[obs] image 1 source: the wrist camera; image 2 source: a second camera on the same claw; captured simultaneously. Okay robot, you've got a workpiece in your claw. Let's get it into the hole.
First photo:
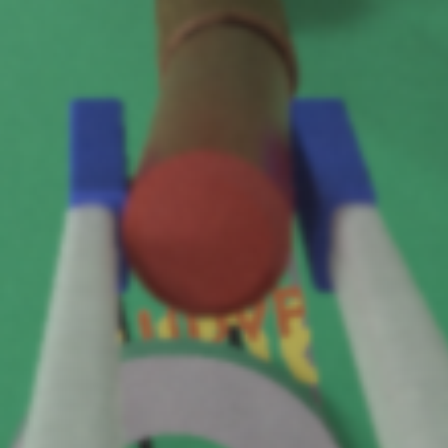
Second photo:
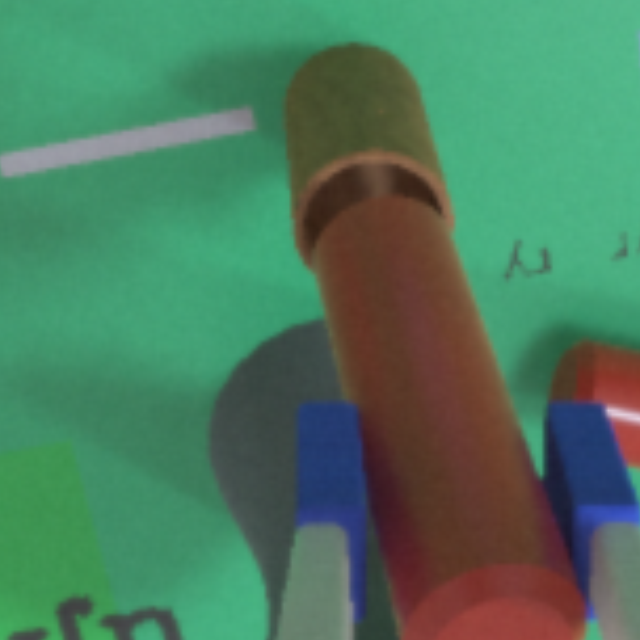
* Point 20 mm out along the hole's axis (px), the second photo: [386, 303]

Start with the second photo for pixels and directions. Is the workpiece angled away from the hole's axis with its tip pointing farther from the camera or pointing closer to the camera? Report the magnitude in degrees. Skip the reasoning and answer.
Closer, 10 deg
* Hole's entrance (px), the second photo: [373, 226]
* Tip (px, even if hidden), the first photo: [226, 84]
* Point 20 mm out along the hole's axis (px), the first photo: [238, 139]

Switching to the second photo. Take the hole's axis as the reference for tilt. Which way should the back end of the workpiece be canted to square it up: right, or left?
It should be canted left.

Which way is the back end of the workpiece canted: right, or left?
It's canted right.
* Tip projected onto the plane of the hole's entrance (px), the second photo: [378, 231]
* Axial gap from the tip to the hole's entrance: 4.1 mm
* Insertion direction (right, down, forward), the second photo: [-0.04, -0.33, 0.94]
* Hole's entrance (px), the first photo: [229, 76]
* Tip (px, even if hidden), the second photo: [380, 246]
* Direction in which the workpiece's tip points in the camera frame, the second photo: [-0.13, -0.48, 0.87]
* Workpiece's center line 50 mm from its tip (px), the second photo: [470, 548]
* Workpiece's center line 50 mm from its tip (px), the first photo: [211, 200]
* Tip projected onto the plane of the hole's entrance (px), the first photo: [224, 72]

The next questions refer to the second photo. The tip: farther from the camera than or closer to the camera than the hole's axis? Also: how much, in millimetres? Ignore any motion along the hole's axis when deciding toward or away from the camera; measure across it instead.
Farther, 0.8 mm

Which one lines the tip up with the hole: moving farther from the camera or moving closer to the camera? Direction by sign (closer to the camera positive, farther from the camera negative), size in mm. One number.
0.8
